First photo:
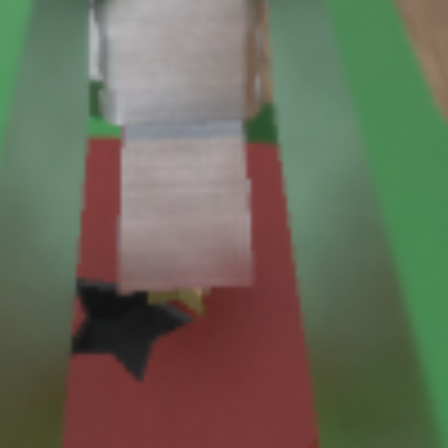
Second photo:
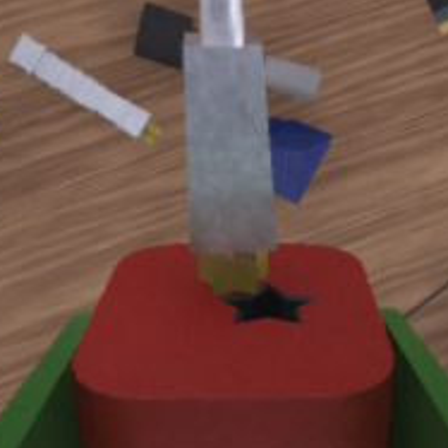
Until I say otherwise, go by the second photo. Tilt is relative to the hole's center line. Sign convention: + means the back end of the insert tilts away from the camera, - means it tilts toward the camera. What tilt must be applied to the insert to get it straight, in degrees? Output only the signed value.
+2
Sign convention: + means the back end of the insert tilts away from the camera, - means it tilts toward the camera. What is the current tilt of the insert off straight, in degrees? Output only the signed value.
-2
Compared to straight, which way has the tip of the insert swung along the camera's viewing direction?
Away from the camera
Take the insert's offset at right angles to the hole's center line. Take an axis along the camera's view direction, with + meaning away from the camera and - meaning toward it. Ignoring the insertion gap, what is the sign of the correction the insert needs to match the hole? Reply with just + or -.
-
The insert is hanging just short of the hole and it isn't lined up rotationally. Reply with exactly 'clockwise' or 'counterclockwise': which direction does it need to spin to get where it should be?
clockwise
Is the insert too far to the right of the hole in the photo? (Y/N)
N
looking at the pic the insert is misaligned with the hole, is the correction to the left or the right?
to the right
